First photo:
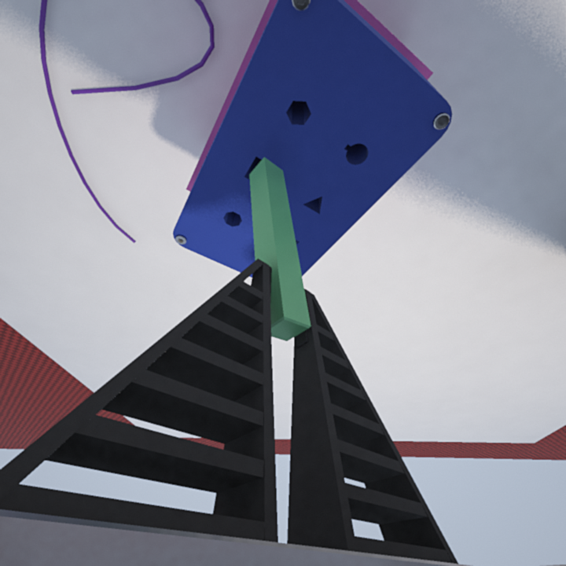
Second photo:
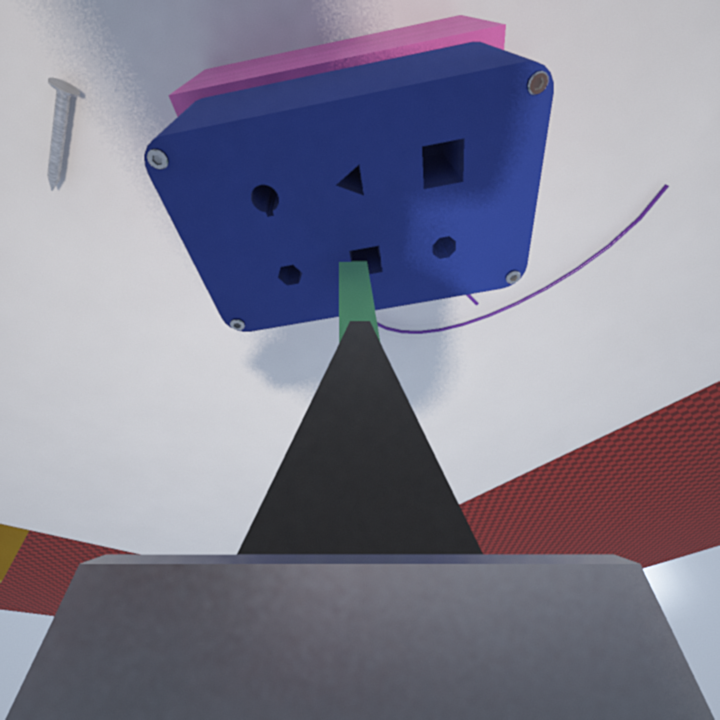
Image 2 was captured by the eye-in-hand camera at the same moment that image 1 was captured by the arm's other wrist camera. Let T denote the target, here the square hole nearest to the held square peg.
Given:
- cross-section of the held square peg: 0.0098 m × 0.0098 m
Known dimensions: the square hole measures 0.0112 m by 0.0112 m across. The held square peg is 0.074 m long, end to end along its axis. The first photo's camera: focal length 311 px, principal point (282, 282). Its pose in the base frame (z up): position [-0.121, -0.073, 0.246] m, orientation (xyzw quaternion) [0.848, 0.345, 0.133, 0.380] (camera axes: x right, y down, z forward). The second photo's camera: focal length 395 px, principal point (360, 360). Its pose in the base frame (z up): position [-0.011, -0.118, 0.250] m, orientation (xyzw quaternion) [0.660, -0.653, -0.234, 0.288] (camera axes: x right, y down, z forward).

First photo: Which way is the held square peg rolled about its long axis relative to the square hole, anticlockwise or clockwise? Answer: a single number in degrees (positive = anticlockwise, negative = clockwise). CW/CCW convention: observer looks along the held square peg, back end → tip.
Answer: -9
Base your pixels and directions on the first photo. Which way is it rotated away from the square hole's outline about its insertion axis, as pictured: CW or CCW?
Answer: CW
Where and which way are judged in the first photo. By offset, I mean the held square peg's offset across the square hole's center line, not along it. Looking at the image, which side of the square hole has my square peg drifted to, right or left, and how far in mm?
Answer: Right, 1.9 mm
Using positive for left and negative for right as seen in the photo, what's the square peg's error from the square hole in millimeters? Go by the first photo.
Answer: -1.9 mm
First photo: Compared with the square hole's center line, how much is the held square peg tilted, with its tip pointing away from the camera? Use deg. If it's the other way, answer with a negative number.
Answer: -4
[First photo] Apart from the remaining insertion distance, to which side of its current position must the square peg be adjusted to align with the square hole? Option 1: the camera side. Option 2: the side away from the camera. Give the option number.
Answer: 2
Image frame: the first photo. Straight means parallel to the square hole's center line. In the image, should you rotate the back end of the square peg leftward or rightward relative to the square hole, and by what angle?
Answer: Leftward, 9°
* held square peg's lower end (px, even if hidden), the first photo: (266, 171)
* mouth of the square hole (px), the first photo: (261, 173)
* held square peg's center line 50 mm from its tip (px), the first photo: (277, 263)
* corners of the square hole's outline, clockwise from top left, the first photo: (256, 156), (278, 170), (265, 189), (244, 176)
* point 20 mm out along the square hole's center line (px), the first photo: (256, 198)
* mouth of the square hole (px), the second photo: (366, 261)
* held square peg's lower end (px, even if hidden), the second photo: (353, 274)
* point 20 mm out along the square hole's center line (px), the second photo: (371, 291)
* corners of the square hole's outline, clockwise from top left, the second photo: (348, 250), (379, 245), (382, 272), (354, 277)
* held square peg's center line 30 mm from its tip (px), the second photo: (356, 312)
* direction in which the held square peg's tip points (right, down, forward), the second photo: [-0.04, -0.56, 0.83]
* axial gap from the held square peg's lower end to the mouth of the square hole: 7.1 mm
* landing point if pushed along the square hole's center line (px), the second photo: (352, 264)
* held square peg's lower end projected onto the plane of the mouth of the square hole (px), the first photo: (267, 163)
